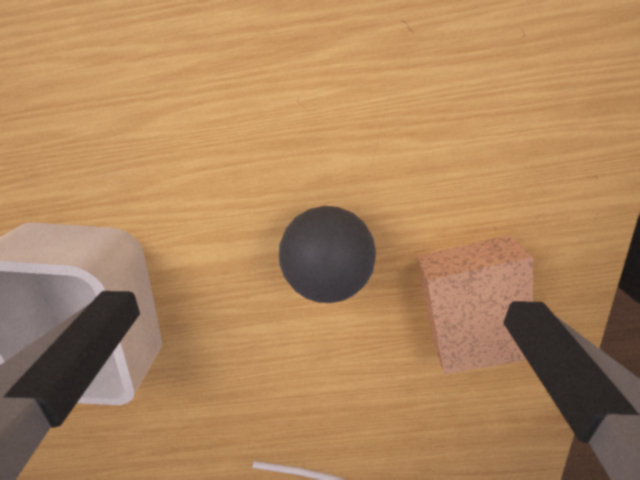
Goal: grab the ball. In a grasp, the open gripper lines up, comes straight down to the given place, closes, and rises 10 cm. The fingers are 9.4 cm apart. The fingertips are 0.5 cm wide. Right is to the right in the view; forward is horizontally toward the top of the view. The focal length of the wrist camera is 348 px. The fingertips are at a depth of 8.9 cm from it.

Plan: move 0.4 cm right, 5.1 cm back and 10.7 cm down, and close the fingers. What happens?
It's held firmly, and lifts cleanly.
